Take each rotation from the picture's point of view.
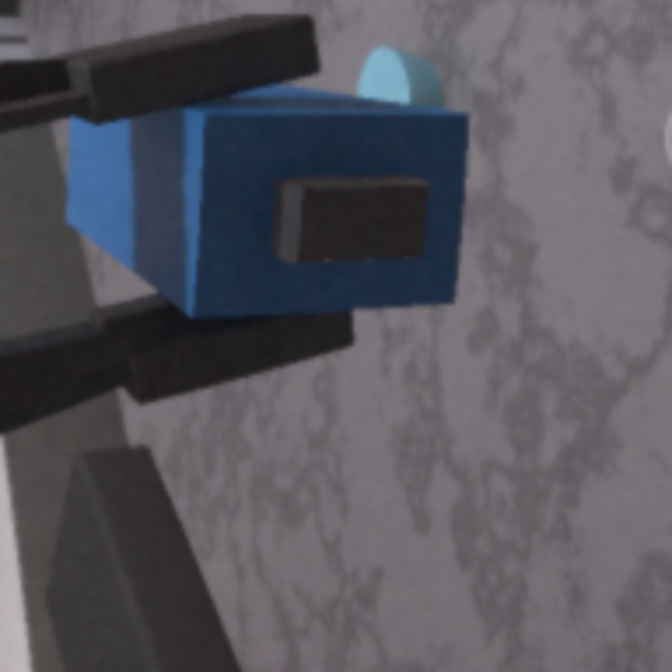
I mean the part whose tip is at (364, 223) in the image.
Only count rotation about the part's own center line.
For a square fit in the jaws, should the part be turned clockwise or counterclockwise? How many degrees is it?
Counterclockwise, 12.3°
